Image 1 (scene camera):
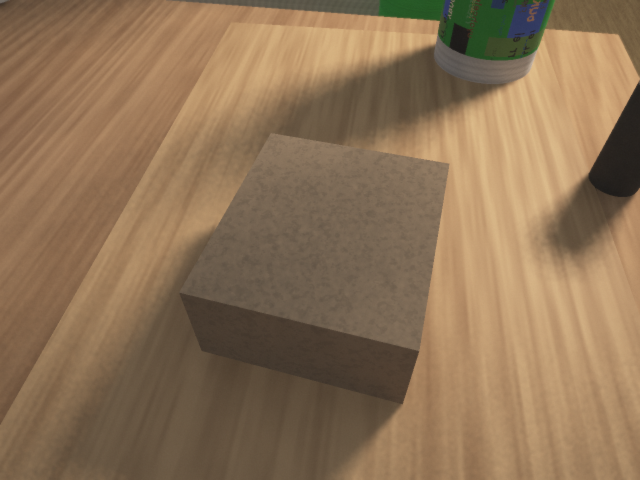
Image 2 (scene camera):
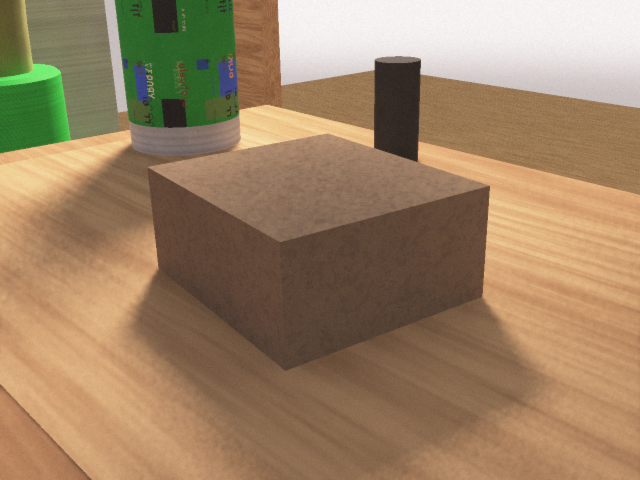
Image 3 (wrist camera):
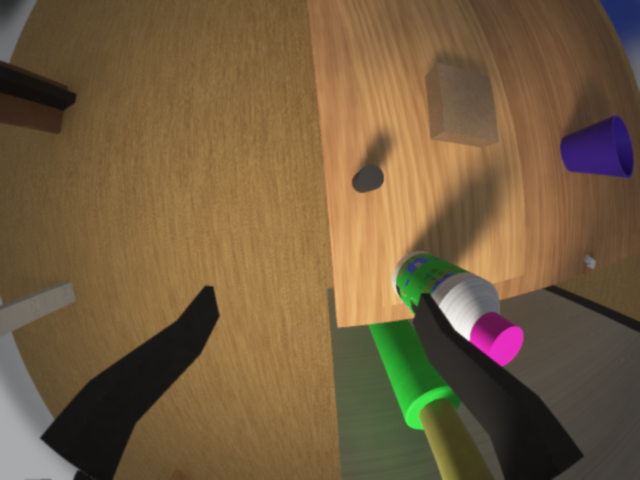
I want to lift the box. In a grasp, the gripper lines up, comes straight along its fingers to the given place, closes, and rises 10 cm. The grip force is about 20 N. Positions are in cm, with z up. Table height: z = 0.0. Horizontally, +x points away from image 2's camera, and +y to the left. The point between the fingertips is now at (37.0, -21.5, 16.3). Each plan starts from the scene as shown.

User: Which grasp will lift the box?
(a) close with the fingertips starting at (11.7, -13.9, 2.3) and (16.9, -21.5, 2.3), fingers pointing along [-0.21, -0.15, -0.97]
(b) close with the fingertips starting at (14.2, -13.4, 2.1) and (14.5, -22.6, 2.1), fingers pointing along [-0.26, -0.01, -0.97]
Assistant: (a)

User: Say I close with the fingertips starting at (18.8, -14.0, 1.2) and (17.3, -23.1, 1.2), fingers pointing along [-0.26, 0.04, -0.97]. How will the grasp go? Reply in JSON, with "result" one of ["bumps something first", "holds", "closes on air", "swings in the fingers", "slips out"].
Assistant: {"result": "slips out"}

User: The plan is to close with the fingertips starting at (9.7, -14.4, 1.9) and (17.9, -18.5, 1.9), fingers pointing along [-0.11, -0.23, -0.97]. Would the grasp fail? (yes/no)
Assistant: yes

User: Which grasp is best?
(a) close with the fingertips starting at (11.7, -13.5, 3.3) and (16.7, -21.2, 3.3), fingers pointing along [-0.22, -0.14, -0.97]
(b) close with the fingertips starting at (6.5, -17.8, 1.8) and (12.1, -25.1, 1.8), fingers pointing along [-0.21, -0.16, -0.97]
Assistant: (a)

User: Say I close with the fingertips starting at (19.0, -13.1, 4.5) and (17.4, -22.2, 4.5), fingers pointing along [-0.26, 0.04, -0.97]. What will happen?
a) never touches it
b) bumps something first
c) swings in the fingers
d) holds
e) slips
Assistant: a

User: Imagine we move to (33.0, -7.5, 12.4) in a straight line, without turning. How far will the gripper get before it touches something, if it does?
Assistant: About 5.2 cm

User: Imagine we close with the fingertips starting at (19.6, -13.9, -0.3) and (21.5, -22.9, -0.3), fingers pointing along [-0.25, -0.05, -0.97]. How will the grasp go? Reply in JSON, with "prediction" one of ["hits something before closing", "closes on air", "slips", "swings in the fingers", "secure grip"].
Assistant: {"prediction": "hits something before closing"}
